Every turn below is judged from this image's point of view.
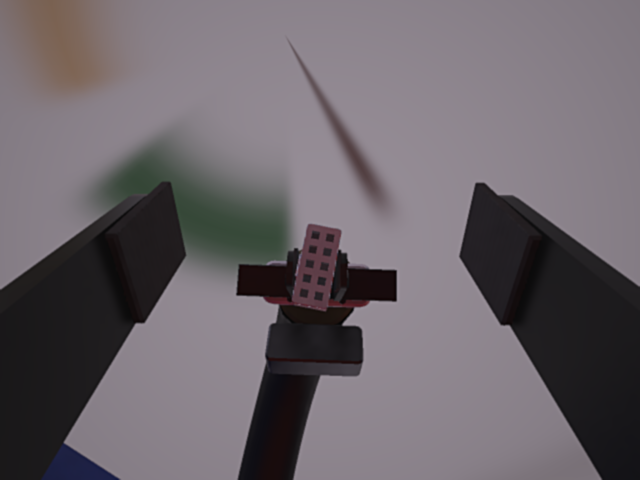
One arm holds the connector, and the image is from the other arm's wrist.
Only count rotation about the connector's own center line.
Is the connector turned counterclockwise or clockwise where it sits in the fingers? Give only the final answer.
Clockwise
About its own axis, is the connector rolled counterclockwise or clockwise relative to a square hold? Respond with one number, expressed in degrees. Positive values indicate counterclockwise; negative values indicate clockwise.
-9
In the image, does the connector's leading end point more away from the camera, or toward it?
Toward
